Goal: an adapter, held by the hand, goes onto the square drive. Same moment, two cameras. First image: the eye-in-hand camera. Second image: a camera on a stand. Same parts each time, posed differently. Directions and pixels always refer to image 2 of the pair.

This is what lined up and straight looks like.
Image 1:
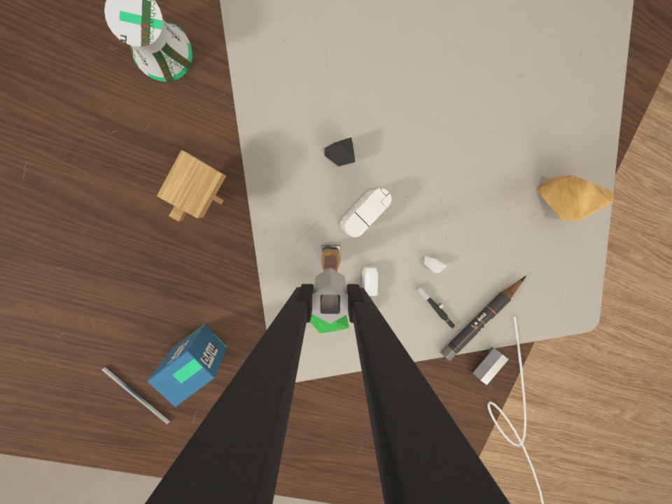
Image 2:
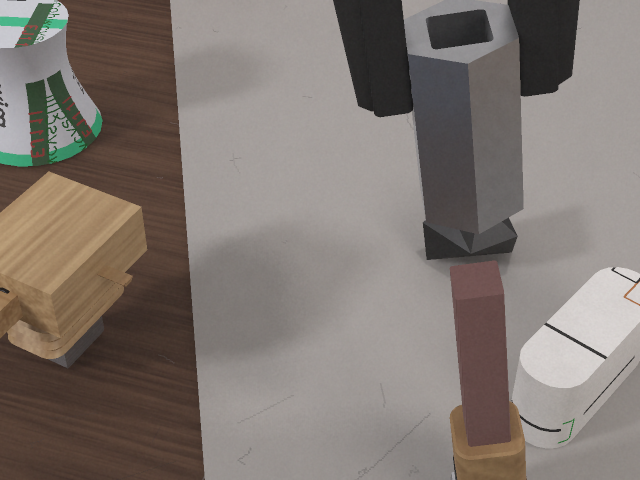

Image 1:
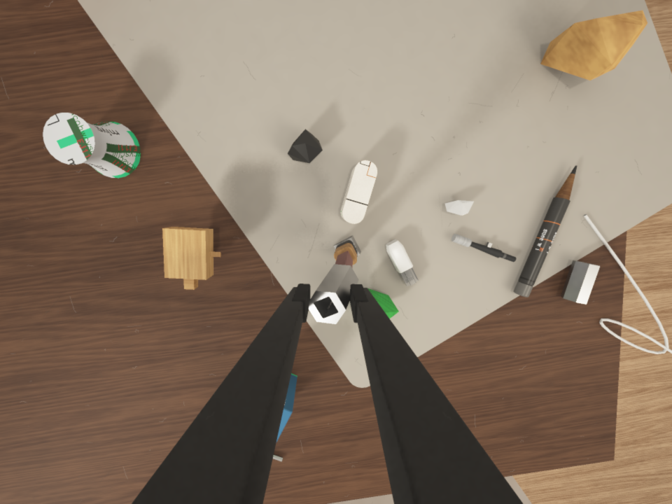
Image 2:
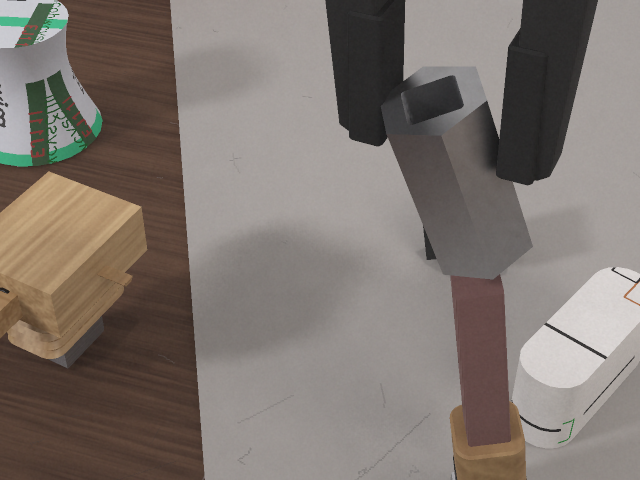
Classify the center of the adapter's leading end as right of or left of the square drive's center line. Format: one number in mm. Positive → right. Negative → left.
1.7

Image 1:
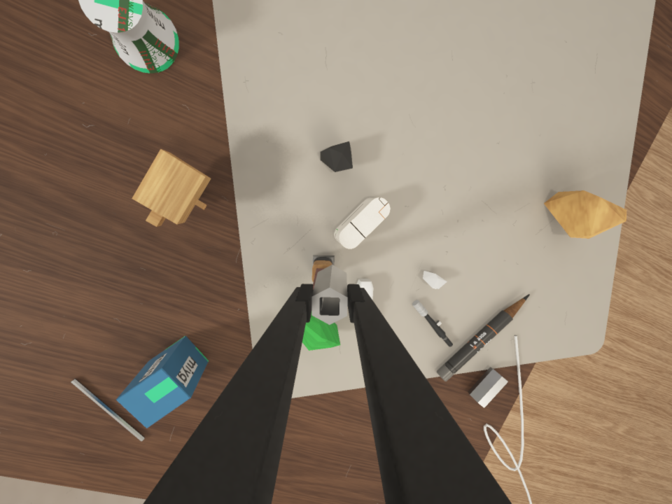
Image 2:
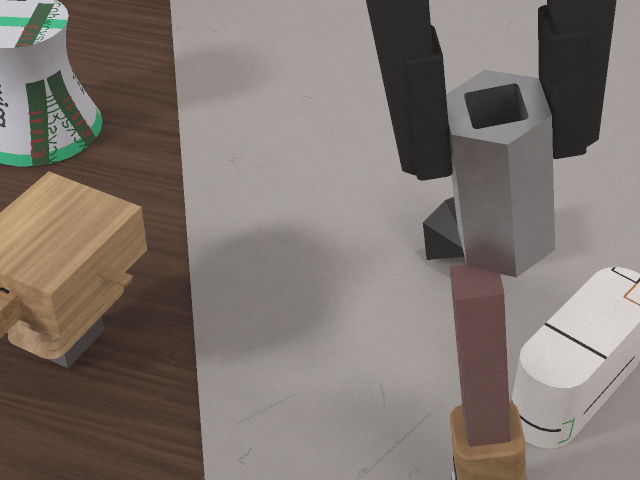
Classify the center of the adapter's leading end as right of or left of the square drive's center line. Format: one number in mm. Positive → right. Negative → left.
6.2

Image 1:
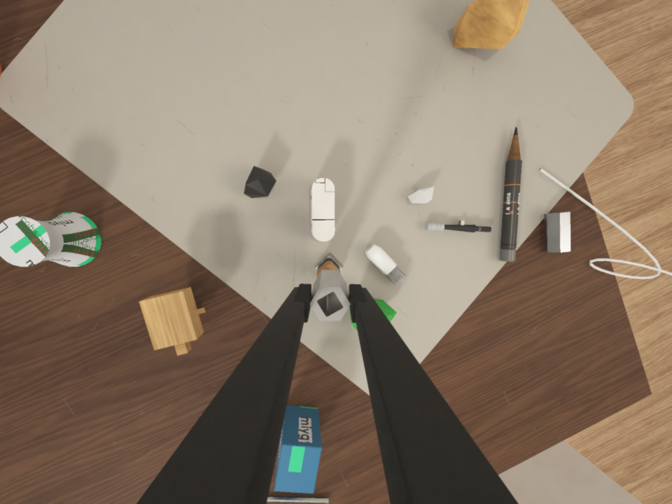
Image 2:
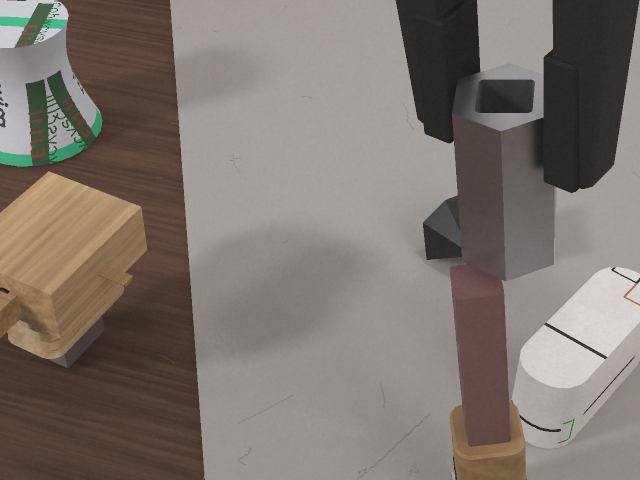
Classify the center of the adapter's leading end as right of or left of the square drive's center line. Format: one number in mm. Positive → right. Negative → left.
6.8

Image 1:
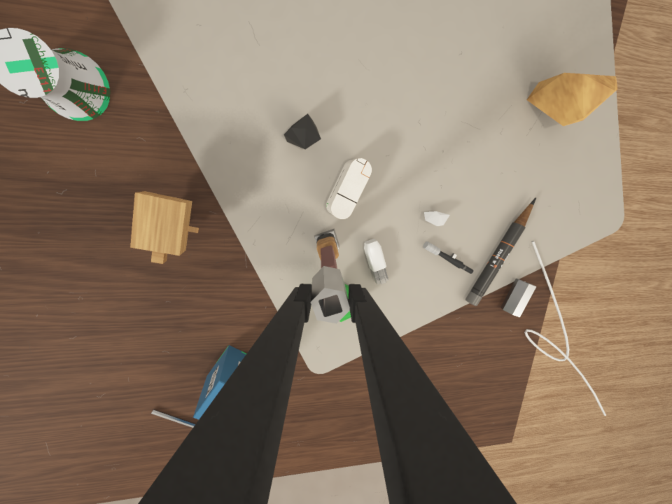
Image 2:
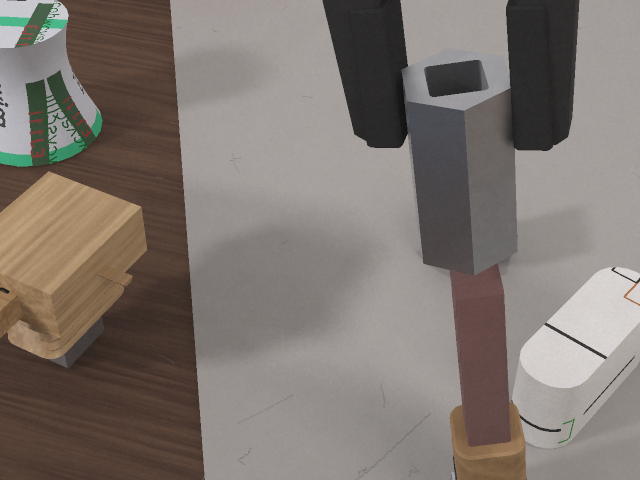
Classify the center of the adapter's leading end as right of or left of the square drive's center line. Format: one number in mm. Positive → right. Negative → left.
-1.3
